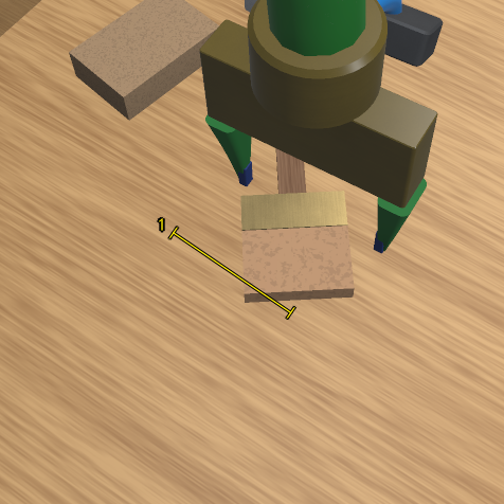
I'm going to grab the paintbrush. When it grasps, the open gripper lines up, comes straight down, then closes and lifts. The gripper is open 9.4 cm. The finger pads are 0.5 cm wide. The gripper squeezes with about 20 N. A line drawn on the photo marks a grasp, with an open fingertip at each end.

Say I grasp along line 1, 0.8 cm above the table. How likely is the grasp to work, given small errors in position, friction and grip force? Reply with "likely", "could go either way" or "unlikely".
unlikely
